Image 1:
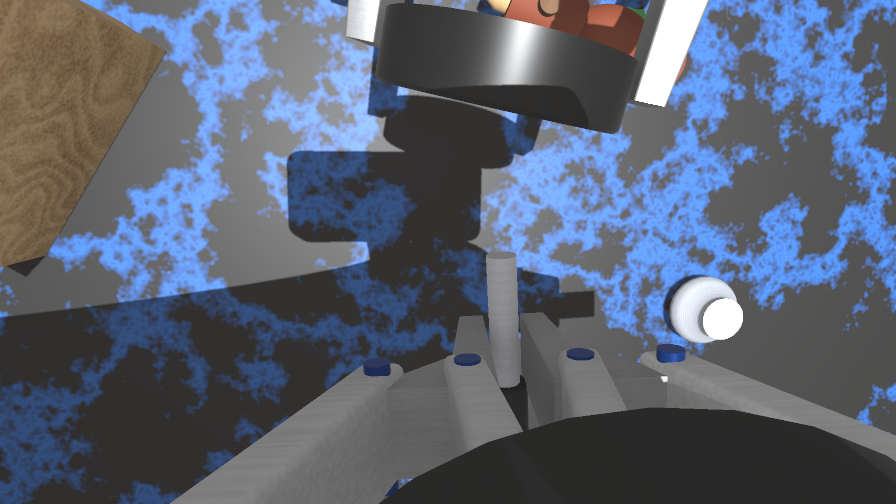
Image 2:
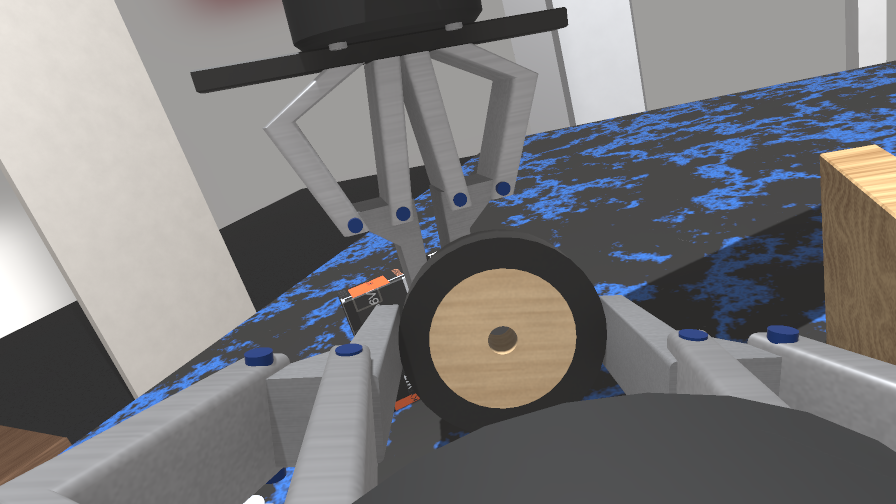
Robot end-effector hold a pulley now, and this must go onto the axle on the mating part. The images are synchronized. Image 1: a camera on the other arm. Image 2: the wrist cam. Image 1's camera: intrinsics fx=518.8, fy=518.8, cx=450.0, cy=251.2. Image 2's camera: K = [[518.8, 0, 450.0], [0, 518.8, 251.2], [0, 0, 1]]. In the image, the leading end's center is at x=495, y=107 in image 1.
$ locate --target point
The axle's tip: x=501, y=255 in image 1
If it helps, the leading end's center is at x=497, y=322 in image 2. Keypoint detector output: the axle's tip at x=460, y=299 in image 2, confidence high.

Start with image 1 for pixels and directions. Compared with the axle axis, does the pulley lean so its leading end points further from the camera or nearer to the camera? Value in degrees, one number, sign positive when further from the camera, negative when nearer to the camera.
1

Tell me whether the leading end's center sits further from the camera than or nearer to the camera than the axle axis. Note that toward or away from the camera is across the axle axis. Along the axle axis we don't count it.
Nearer

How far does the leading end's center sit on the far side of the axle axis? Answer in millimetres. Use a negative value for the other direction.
-2.5

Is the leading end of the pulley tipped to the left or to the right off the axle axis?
Left

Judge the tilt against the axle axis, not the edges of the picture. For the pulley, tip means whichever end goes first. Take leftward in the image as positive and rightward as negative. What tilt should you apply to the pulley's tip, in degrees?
-16°
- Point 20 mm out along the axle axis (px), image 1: x=497, y=160
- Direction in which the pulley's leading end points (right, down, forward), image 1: [-0.21, 0.93, 0.29]
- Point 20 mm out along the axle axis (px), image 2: x=483, y=319
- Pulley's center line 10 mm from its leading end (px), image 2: x=501, y=336
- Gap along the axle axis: 30.6 mm
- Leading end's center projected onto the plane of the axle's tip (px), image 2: x=460, y=292
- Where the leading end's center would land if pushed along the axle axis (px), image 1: x=500, y=258

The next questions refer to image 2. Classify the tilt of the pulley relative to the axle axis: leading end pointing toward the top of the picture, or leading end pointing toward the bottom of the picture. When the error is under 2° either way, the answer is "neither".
neither
